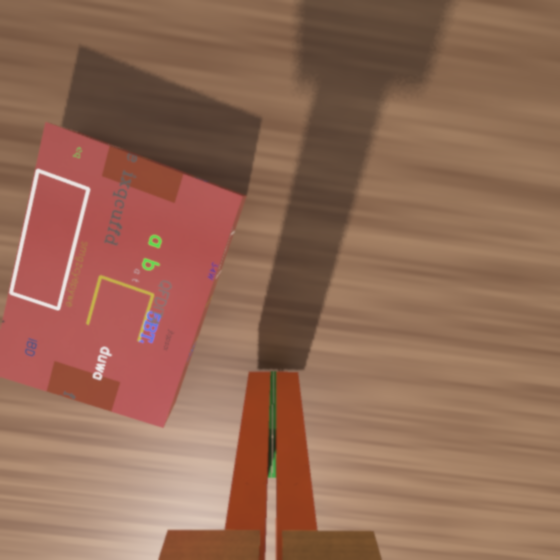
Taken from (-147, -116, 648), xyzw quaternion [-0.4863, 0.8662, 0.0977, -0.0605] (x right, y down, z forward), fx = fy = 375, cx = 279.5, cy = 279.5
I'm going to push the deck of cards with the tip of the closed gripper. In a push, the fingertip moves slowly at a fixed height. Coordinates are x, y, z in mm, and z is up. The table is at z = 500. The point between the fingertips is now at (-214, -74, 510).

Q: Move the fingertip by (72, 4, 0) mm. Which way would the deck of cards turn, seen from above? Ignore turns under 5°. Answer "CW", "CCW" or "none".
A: CCW

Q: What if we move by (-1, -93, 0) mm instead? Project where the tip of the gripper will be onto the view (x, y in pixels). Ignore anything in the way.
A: (482, 278)
